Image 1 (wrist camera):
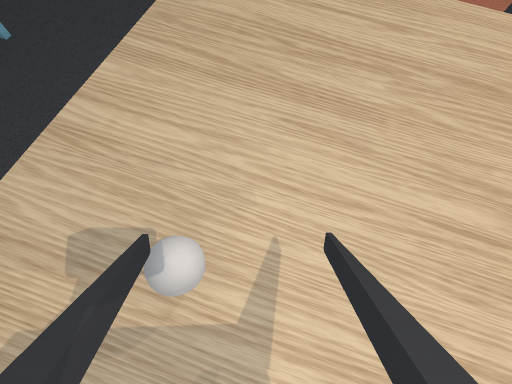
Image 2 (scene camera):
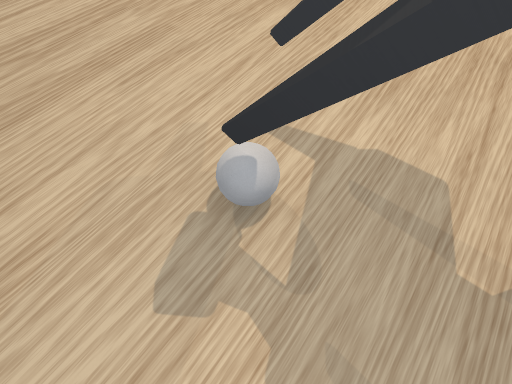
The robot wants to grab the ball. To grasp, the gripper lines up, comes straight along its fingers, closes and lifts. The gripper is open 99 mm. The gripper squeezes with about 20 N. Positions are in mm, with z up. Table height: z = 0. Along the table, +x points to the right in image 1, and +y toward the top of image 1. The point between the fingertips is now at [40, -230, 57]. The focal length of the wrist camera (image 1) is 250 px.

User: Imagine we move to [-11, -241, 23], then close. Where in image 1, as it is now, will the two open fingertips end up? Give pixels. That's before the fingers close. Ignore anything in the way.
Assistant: [82, 270] and [235, 267]

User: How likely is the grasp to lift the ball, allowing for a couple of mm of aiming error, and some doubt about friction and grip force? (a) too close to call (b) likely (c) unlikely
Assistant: b

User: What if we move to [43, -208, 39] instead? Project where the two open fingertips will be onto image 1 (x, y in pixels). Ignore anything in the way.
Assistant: [168, 215] and [316, 215]

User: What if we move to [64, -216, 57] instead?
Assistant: [194, 219] and [360, 219]

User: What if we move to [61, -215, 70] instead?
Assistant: [185, 209] and [365, 208]

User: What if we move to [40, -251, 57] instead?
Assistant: [142, 282] and [328, 278]

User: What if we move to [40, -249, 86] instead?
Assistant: [118, 272] and [349, 268]
